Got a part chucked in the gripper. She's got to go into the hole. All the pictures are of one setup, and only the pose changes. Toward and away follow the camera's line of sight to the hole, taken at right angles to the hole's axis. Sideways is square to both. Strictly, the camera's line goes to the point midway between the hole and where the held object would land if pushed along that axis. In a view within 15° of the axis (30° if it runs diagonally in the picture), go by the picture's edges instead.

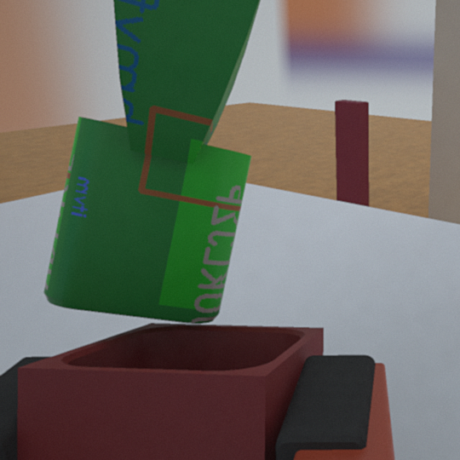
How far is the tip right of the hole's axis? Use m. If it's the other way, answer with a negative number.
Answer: -0.0077
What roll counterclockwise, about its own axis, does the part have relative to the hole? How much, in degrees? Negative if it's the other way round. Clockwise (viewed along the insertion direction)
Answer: +24
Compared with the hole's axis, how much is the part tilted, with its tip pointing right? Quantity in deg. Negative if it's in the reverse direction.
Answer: -10
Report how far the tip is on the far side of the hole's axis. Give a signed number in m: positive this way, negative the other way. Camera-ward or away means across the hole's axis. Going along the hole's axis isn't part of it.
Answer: +0.0142
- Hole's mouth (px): (197, 344)

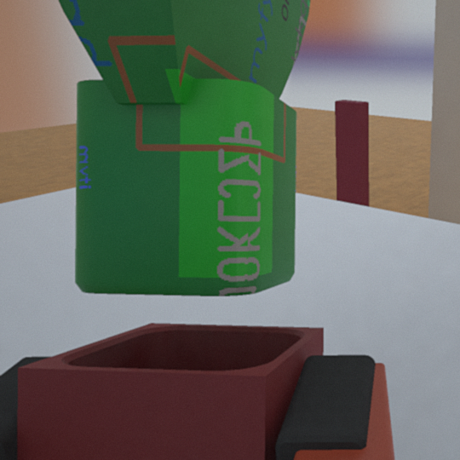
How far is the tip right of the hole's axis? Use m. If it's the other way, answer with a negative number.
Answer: -0.0002
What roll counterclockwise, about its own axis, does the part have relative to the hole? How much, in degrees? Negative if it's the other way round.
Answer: 0
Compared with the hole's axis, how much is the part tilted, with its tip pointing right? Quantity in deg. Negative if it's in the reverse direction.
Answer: 0
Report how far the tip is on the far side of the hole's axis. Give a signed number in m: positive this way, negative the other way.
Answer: -0.0005
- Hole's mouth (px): (197, 344)

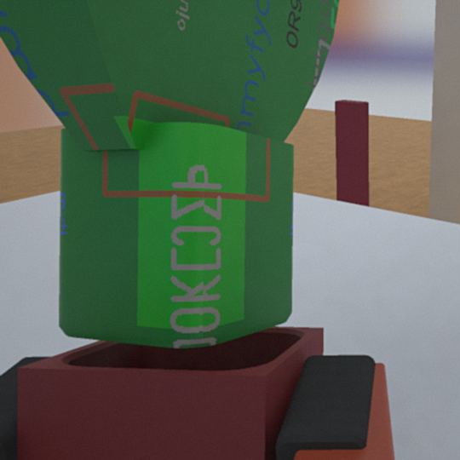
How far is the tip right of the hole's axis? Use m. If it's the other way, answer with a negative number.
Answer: -0.0016
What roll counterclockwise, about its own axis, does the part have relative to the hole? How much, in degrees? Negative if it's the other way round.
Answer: -14
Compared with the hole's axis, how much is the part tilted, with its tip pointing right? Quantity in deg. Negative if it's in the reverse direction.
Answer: 0
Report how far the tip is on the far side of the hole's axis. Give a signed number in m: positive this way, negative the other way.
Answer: -0.0012
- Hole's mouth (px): (197, 344)

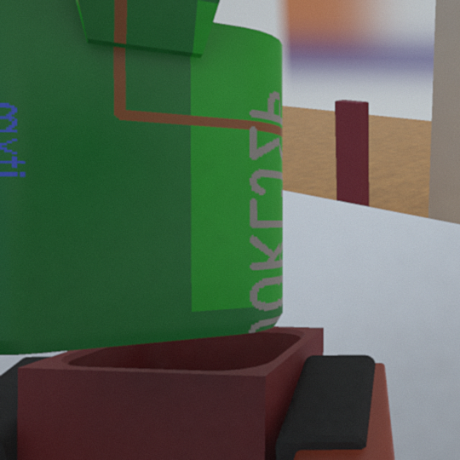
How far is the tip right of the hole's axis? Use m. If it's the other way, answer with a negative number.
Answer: -0.0061
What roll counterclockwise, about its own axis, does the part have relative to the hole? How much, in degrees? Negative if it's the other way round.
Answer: +33
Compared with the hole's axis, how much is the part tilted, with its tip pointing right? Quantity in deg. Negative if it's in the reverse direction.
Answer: +1
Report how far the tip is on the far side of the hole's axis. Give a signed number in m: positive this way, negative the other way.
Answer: -0.0245
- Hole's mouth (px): (197, 344)

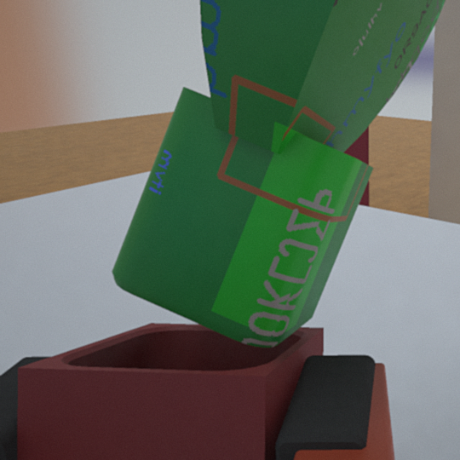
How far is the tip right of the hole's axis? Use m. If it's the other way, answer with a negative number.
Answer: +0.0029
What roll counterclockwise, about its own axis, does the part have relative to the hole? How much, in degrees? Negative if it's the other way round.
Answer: 0
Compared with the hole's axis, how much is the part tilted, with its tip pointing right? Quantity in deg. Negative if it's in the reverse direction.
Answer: -19
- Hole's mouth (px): (197, 344)

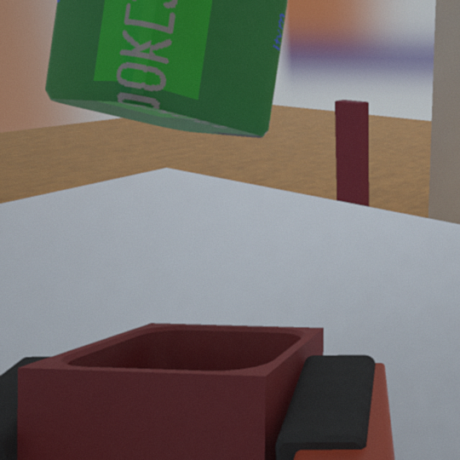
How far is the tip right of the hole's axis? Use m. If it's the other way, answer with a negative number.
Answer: -0.0049
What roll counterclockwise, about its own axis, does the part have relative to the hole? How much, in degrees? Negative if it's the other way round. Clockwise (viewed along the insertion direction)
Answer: -28
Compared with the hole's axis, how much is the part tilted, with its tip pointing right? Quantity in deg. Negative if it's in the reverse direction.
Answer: -7
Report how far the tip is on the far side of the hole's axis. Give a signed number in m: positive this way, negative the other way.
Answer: +0.0030
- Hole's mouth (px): (197, 344)

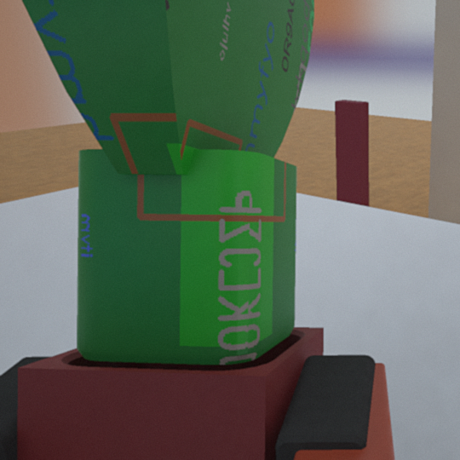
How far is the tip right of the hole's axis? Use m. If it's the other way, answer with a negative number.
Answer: 0.0000
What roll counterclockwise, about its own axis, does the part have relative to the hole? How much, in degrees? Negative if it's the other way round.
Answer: 0
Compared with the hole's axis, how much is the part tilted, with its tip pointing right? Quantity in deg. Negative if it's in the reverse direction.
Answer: 0
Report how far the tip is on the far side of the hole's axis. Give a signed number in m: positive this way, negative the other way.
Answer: 0.0000
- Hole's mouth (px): (197, 344)

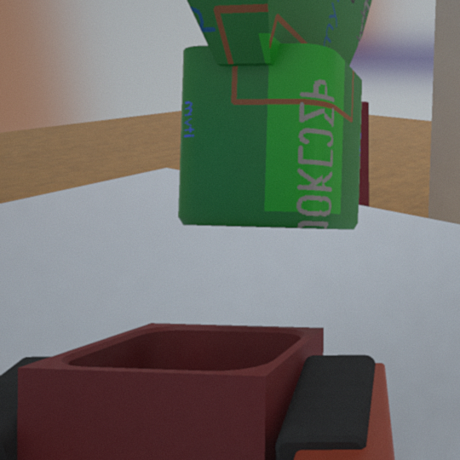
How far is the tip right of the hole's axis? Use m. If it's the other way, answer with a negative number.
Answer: +0.0108
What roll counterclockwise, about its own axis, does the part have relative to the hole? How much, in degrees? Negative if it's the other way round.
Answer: -5
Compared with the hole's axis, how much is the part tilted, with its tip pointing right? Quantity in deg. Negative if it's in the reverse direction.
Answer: -1
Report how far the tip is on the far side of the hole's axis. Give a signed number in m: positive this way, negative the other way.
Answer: +0.0088
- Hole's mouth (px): (197, 344)
